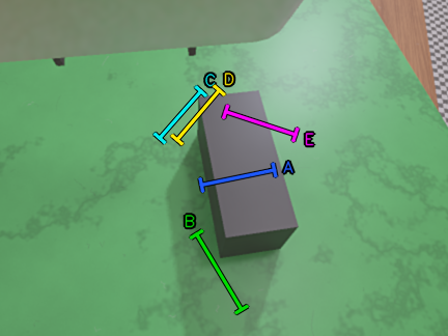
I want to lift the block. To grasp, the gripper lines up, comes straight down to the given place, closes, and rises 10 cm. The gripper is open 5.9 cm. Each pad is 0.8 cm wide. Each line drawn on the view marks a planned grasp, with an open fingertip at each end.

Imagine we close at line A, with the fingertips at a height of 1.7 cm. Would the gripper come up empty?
No.
